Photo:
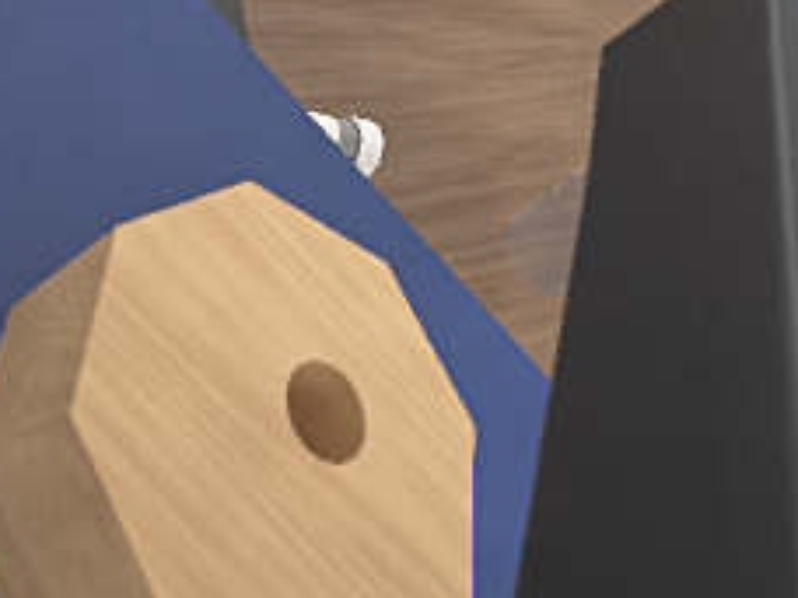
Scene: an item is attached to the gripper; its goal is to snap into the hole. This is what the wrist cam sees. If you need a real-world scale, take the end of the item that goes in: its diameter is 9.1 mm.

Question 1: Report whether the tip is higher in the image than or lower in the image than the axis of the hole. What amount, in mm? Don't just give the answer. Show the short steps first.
Tip at [531, 257], hole at [326, 411]
Gap along the axis ≈ 33.2 mm
Pushed straight in, it lands at [319, 397]
Its miss has a component of 15.3 px toward the top of the picture
Scale that way ≈ 9.11 px/mm
Offset = 15.3 / 9.11 = 1.7 mm
=> 1.7 mm higher
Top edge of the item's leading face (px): [511, 224]
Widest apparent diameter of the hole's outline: 109 px
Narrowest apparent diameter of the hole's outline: 73 px
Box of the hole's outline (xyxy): [286, 360, 366, 464]
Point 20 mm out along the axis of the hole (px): [451, 329]
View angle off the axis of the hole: 49 deg
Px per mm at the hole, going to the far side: 6.1
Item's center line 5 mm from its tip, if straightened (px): [565, 235]
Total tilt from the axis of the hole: 2 deg
